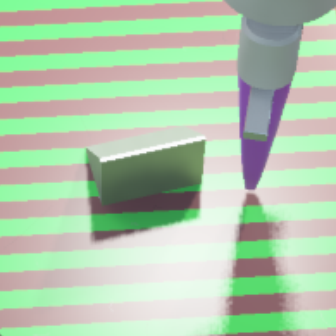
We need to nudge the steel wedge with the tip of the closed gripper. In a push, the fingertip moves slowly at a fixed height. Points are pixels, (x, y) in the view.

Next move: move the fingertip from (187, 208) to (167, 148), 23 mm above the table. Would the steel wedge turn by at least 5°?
Yes

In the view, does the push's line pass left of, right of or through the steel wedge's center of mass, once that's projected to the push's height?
Right of it

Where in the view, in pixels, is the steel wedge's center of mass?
(146, 159)

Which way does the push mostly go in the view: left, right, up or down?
up
